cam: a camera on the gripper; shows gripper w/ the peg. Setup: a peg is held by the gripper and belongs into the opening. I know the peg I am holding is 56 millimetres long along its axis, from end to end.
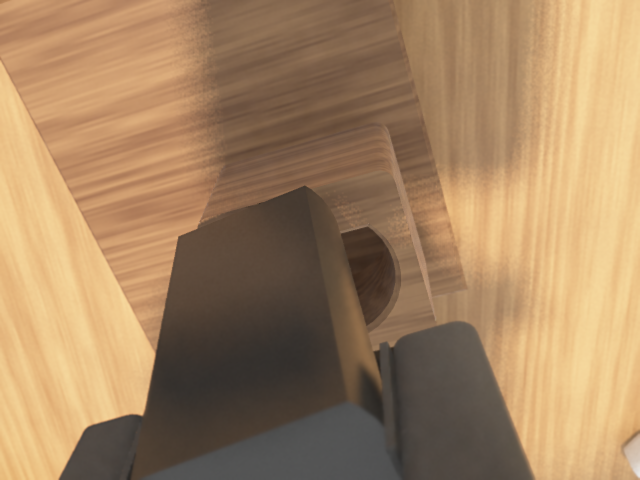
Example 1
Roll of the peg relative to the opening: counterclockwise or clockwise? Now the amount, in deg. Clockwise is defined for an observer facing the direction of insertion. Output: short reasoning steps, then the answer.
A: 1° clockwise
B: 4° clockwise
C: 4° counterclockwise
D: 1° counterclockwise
Across its tip, its midline runs from (186, 279) to (335, 220)
Matched to the opening, that would run from (183, 275) to (337, 224)
So it's rolled about 4° counterclockwise
Answer: C
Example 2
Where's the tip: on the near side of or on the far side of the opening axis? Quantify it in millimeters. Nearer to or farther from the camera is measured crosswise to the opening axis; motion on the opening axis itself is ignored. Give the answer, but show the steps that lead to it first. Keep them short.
Tip at (260, 250), opening at (320, 280)
Gap along the axis ≈ 9.2 mm
Pushed straight in, it lands at (266, 225)
Its miss has a component of 46.6 px to the near side
Scale that way ≈ 4.66 px/mm
Offset = 46.6 / 4.66 = 10.0 mm
Answer: 10.0 mm to the near side
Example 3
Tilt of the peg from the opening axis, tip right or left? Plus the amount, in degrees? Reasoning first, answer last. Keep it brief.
Tip at (260, 250)
50 mm back along its center line: (268, 457)
If it were straight, that would be at (208, 472)
The difference has a component of 58.0 px right
At about 9.18 px/mm, that's 58.0 / 9.18 = 6.3 mm
Its back end leans asin(6.3 / 50) = 7° that way, so its tip points left
Answer: 7° left
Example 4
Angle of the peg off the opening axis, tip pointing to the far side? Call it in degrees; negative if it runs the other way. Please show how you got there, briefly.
If it were straight, the peg would be seen about 30° from end-on
It's seen about 27° from end-on
Its back end leans 30 - 27 = 3° to the near side, so its tip points to the far side
Answer: 3
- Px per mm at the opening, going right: 5.3
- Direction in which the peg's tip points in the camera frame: [-0.09, -0.44, 0.89]
